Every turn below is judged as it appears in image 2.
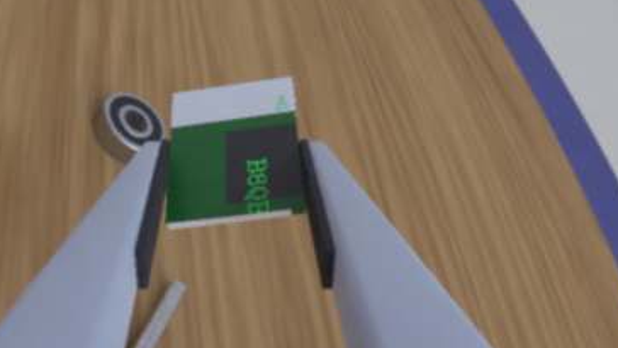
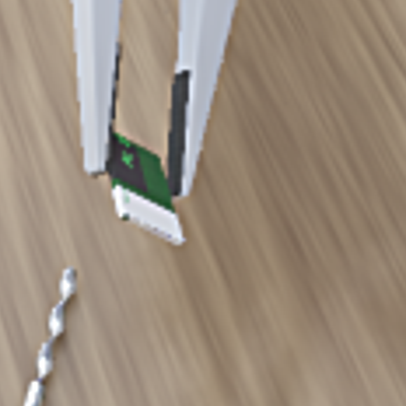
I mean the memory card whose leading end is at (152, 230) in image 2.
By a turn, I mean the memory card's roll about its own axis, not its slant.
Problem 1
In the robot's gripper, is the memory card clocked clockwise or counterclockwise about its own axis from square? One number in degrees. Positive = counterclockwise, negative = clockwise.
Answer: -10.5
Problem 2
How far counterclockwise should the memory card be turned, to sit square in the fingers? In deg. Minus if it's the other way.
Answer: 10.5
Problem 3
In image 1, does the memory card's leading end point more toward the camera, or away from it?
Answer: Away
